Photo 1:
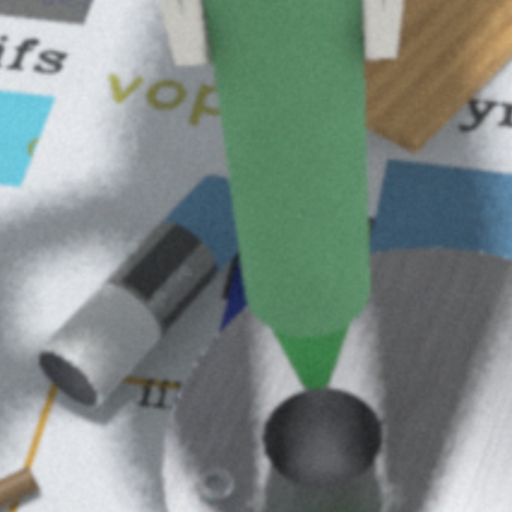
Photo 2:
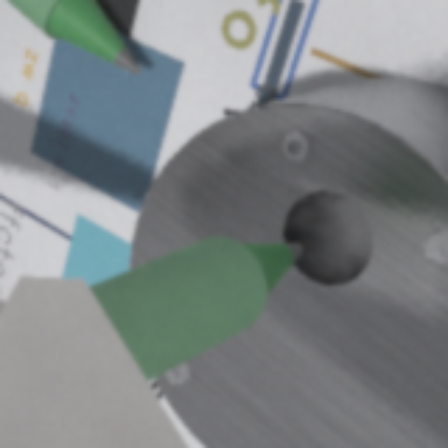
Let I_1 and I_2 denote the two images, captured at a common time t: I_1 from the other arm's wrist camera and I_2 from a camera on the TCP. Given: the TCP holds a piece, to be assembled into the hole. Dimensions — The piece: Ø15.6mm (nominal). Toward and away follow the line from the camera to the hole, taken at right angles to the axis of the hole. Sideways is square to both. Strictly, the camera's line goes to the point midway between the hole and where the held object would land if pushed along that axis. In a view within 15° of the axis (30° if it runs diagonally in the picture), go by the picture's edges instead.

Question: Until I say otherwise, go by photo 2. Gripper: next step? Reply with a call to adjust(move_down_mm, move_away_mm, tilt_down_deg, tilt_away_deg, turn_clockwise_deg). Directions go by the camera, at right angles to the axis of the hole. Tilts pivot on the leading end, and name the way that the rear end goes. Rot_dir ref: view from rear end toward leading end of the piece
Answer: adjust(0.6, -0.2, 0, 0, 0)
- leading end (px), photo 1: (317, 401)
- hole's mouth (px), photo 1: (322, 436)
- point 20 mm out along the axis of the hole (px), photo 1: (315, 352)
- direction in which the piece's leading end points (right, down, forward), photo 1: [-0.05, 0.52, 0.85]
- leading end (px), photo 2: (298, 248)
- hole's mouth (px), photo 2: (326, 238)
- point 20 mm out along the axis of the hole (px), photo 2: (270, 265)
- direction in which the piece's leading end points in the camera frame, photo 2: [0.64, -0.26, 0.72]
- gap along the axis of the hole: 9.5 mm
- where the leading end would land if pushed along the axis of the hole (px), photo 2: (324, 236)
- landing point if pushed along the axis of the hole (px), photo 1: (320, 439)
